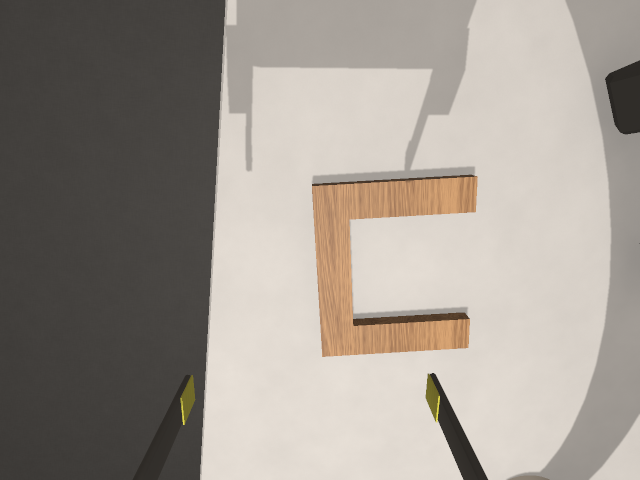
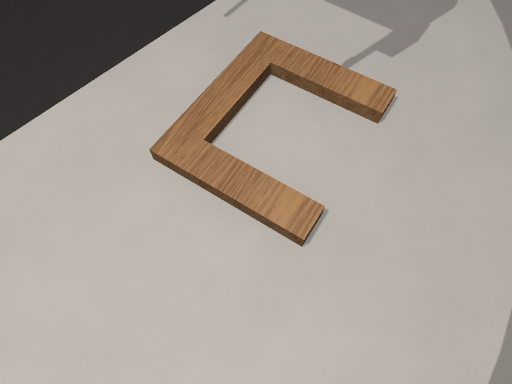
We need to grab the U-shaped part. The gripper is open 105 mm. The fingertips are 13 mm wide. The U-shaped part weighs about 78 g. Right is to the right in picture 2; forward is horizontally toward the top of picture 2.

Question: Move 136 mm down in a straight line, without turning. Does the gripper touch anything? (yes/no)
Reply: no
